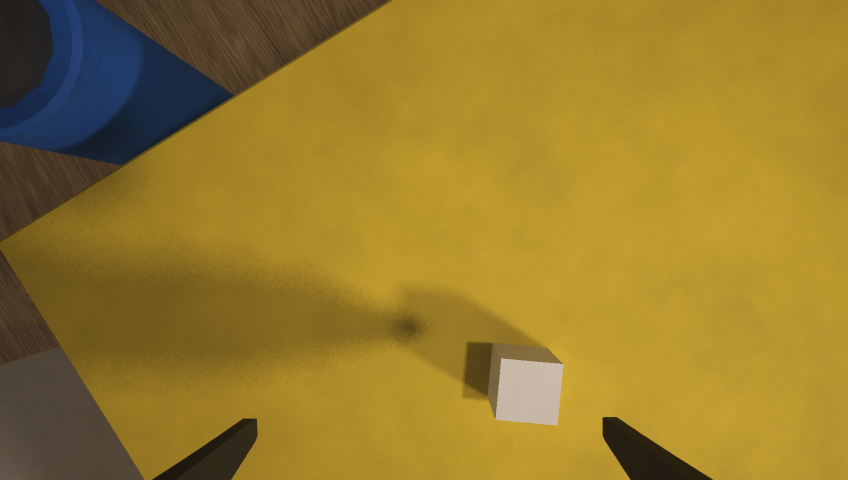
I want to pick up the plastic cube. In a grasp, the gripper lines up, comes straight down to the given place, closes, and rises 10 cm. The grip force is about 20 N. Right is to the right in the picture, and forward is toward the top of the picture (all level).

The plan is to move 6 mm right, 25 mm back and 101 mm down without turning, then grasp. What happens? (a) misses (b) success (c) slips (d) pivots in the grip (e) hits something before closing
e

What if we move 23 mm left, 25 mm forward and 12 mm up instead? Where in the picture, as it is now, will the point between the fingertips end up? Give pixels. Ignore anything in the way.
(337, 351)

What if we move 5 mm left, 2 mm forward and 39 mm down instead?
(416, 375)
